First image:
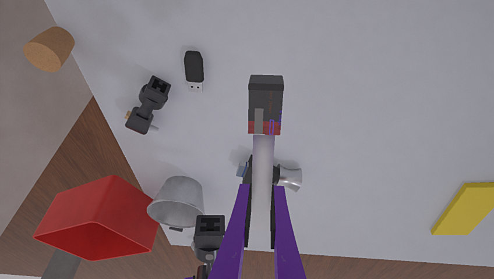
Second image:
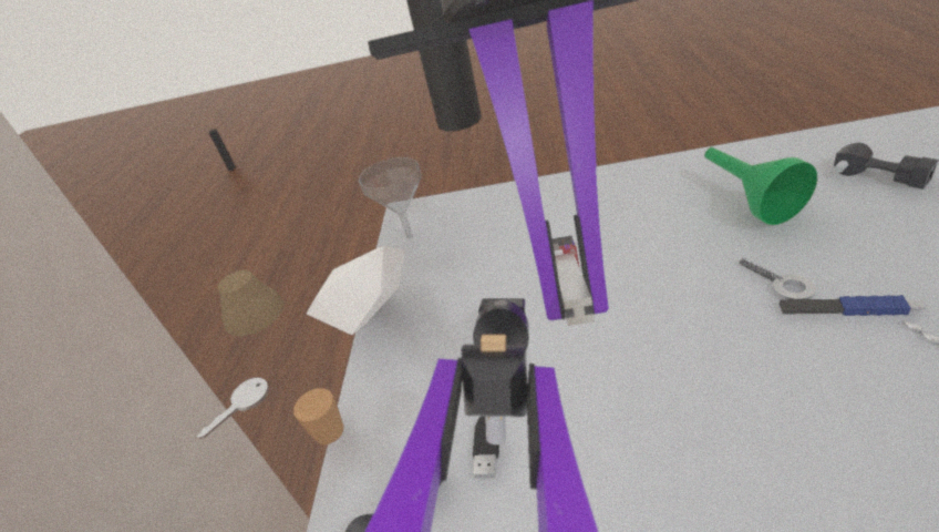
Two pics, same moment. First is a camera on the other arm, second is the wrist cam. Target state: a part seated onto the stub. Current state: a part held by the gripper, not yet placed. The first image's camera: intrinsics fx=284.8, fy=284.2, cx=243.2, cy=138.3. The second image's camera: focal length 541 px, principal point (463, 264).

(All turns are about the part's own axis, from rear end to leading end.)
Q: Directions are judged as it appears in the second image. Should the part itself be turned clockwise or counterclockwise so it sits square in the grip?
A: clockwise

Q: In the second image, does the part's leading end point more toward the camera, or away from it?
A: away
